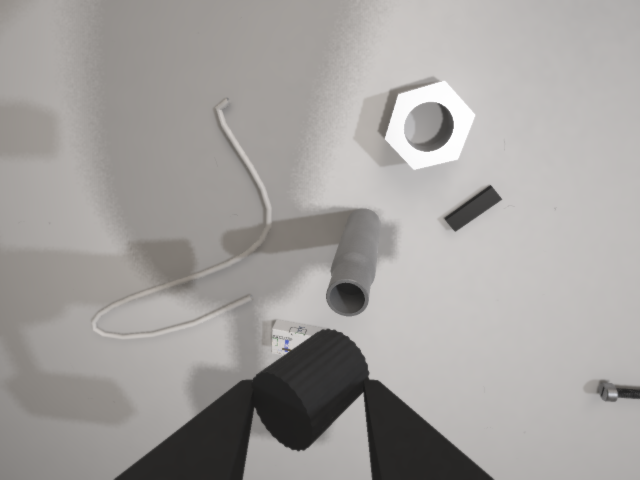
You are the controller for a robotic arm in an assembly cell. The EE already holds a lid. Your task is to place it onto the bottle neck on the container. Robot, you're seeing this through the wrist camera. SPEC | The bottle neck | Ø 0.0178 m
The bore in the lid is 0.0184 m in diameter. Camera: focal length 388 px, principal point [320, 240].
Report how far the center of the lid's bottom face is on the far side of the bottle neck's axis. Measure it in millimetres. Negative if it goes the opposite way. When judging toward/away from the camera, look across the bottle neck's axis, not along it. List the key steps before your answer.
Leading end at [338, 362], bottle neck at [347, 298]
Gap along the axis ≈ 34.0 mm
Pushed straight on, it lands at [349, 308]
Its miss has a component of 8.9 px away from the camera
Scale that way ≈ 2.08 px/mm
Offset = 8.9 / 2.08 = 4.3 mm
Answer: 4.3
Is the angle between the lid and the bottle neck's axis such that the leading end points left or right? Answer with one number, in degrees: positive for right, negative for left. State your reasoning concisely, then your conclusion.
Leading end at [338, 362]
20 mm back along its center line: [298, 395]
If it were straight, that would be at [329, 408]
The difference has a component of 33.1 px left
At about 3.43 px/mm, that's 33.1 / 3.43 = 9.7 mm
Its rear end leans asin(9.7 / 20) = 29° that way, so its leading end points right
Answer: 29
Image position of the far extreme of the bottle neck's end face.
[343, 316]
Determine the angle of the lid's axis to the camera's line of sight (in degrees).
50°
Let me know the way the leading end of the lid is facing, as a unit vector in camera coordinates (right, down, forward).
[0.63, -0.27, 0.73]
